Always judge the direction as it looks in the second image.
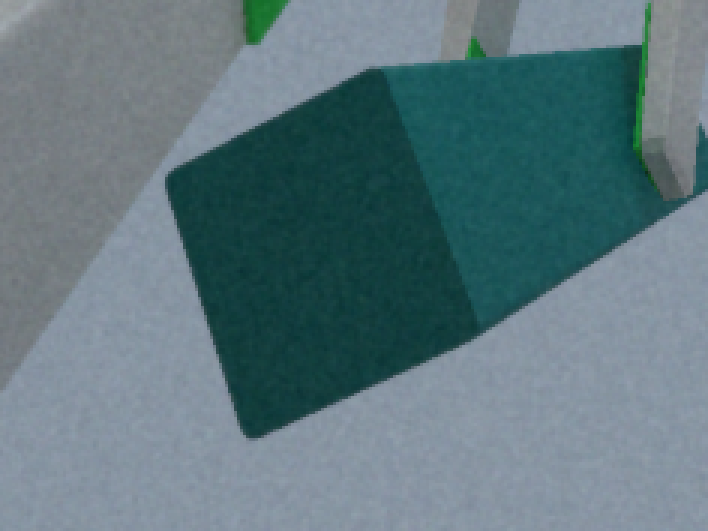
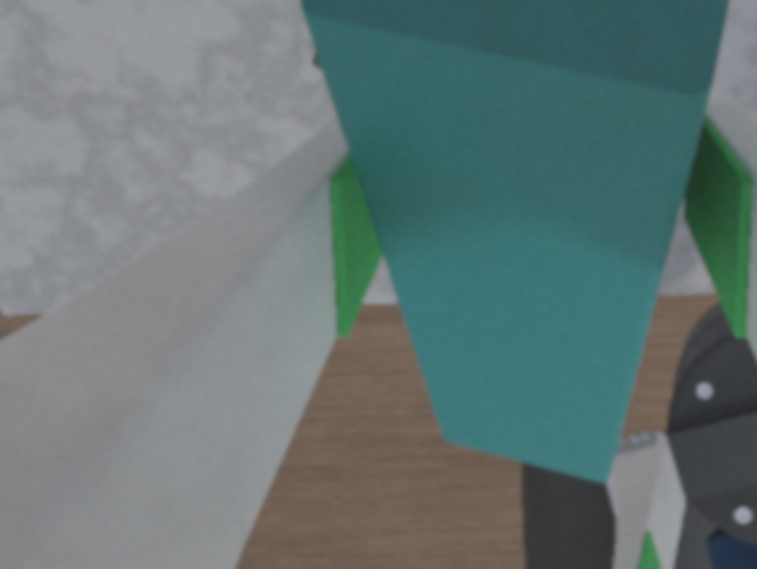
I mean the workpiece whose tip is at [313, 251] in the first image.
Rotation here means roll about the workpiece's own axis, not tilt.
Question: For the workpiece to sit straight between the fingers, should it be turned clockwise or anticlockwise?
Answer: anticlockwise

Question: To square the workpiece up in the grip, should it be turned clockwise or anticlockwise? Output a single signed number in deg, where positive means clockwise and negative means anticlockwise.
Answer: -14.4
